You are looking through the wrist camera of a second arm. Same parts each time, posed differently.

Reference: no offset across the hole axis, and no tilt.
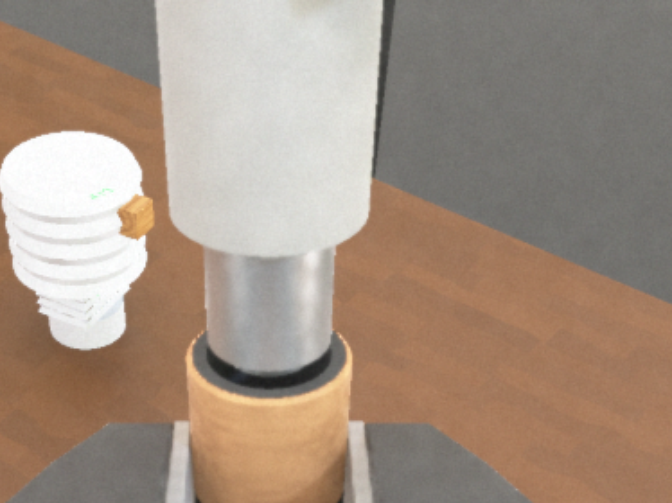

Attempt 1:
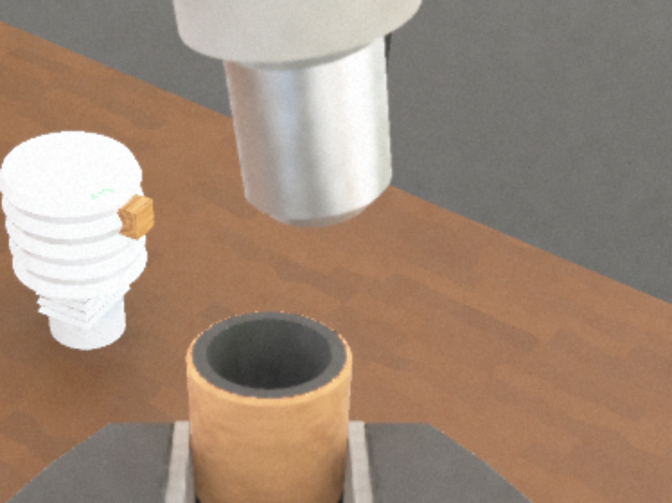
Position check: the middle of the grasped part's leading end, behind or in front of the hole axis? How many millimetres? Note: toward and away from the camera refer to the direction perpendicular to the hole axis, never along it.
5.5 mm in front
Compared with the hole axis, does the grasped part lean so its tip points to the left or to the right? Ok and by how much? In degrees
8 degrees right
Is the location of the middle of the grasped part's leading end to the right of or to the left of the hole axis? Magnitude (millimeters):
4.0 mm right
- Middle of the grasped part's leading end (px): (319, 200)

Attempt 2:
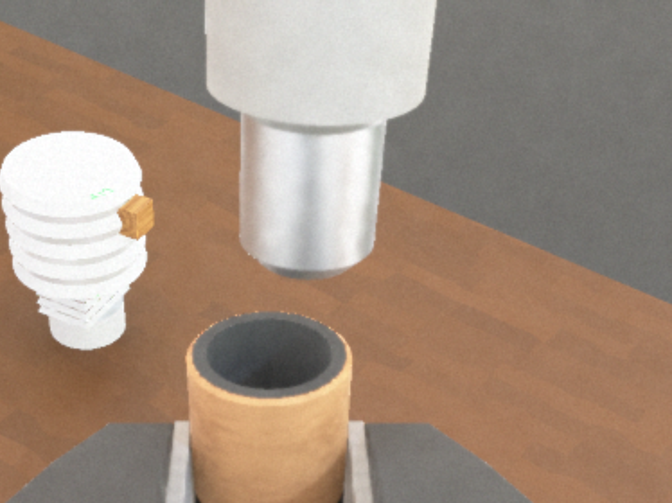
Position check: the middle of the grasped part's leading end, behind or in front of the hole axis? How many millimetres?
1.4 mm in front
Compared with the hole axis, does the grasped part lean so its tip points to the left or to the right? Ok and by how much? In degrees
2 degrees left
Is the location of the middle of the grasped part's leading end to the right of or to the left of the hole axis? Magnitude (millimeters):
3.1 mm right
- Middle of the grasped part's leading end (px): (305, 257)

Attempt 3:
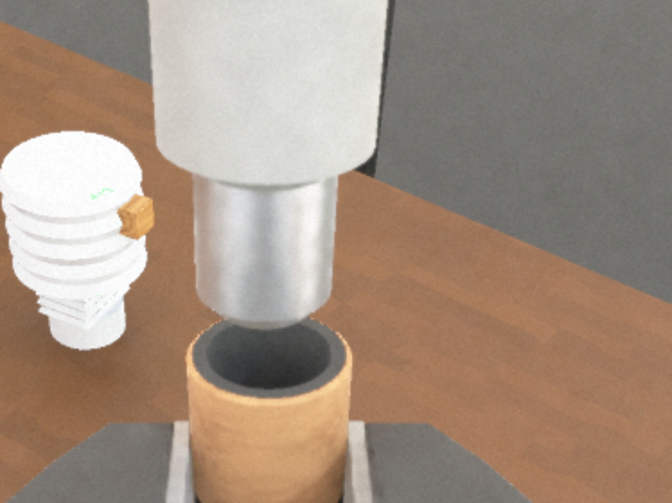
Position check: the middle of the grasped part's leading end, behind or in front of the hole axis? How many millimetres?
4.5 mm in front
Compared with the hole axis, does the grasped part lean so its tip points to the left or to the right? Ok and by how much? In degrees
1 degree left
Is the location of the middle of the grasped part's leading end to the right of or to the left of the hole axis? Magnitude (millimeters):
0.5 mm left
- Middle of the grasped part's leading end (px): (263, 305)

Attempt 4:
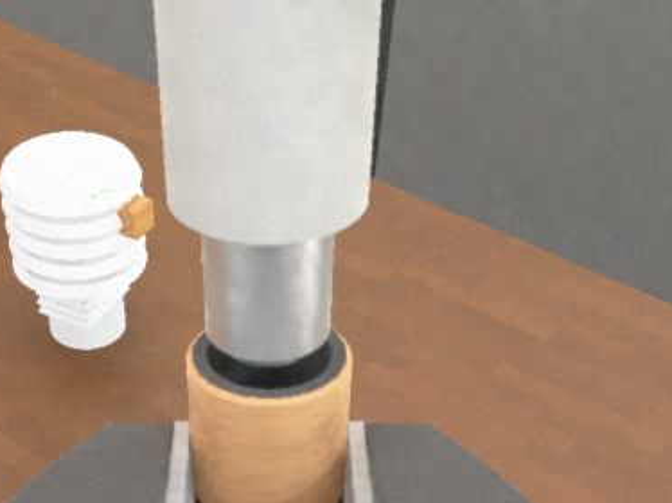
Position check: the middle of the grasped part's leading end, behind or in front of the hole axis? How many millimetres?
0.1 mm in front
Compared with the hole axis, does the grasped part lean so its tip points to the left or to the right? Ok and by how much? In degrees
0 degrees
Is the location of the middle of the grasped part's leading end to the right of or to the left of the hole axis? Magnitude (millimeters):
0.1 mm left
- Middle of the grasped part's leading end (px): (267, 342)

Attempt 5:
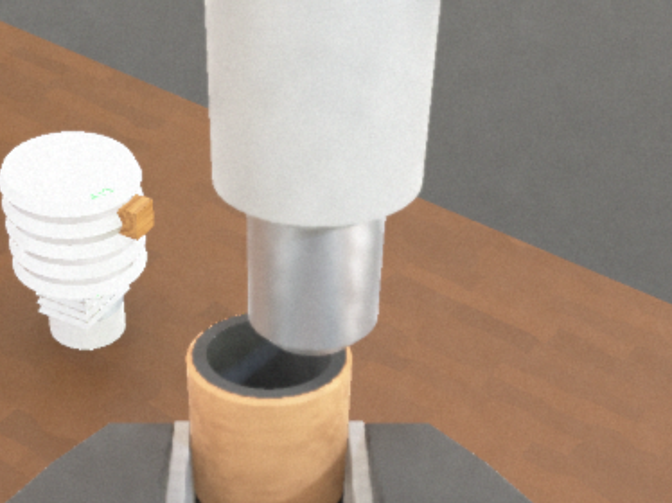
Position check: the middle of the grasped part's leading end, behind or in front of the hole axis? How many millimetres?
2.2 mm in front
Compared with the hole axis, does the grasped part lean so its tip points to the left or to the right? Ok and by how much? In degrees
0 degrees
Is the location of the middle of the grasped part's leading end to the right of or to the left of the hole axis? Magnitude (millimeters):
3.8 mm right
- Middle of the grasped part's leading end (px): (312, 330)

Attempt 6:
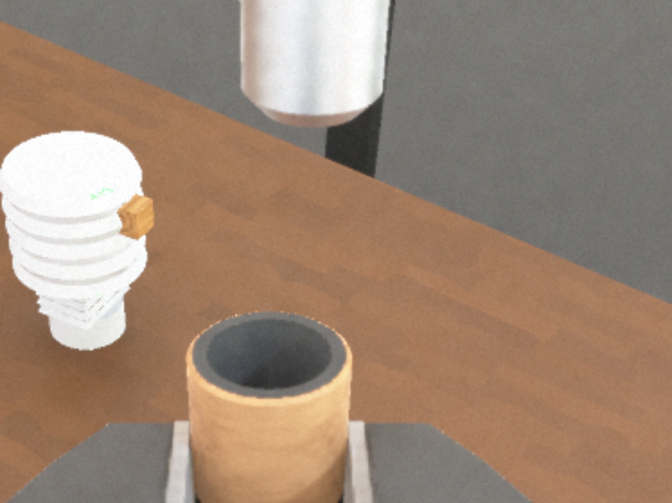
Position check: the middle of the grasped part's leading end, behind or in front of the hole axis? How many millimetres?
3.3 mm behind
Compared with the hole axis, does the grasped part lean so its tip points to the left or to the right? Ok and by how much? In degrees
0 degrees
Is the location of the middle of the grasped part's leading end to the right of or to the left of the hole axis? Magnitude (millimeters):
3.3 mm right
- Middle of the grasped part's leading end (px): (311, 107)

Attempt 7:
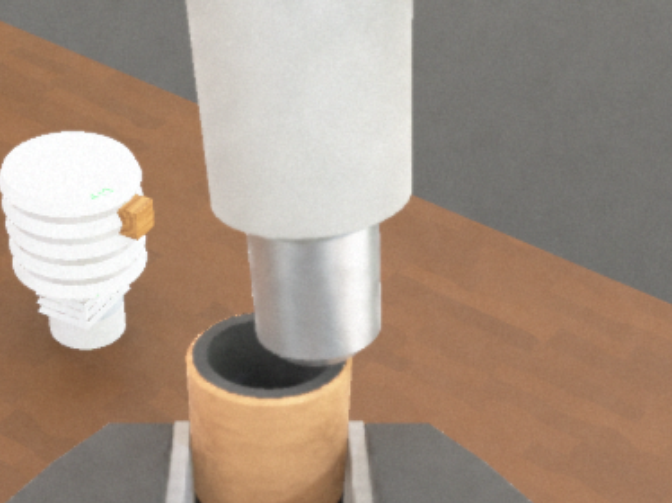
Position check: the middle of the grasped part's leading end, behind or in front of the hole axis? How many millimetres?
0.2 mm in front
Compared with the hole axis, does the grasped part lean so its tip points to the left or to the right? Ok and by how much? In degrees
5 degrees right
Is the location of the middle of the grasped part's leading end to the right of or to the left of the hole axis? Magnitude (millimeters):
4.6 mm right
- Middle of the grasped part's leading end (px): (319, 343)
